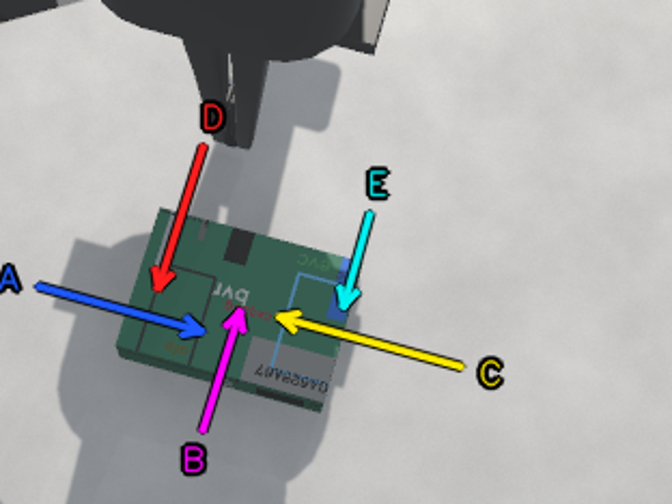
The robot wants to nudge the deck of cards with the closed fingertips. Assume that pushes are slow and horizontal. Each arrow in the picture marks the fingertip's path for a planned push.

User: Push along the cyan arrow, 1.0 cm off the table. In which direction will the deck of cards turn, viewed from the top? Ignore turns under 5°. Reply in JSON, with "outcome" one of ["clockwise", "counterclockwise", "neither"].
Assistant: {"outcome": "clockwise"}

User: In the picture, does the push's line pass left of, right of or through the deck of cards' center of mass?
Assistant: Right of it

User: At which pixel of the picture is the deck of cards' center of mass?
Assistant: [240, 310]
